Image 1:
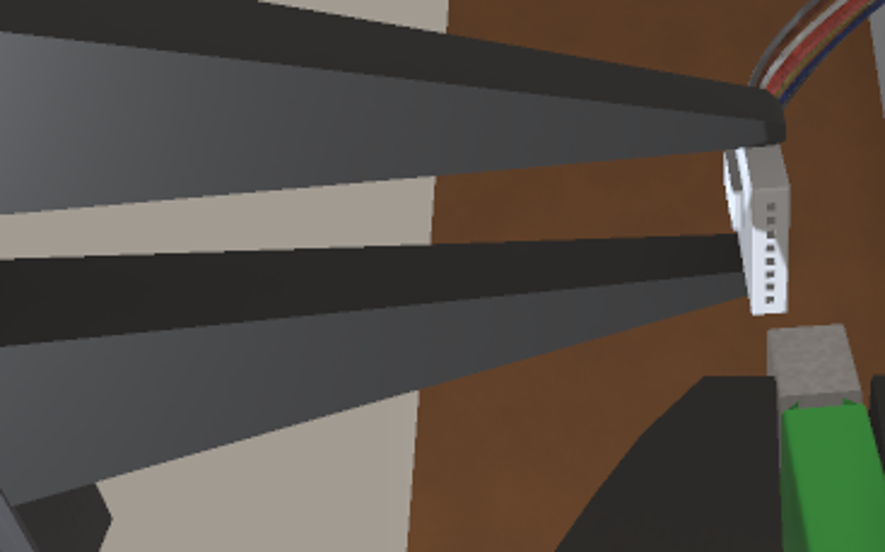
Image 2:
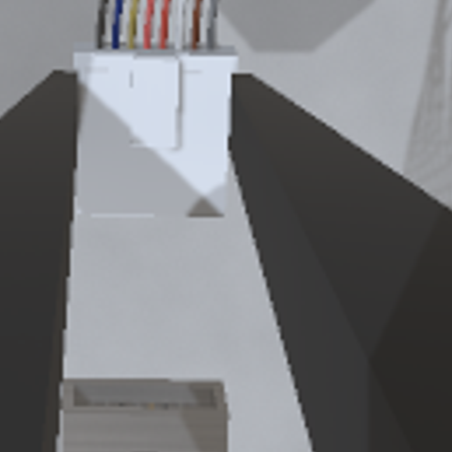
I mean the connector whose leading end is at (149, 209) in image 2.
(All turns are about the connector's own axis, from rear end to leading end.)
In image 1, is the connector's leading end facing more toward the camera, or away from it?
Toward

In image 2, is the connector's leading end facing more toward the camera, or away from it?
Away

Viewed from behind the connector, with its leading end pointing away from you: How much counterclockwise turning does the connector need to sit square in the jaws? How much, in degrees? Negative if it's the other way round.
0.0

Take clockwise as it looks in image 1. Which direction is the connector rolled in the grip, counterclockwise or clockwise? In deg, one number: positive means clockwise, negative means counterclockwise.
0.0
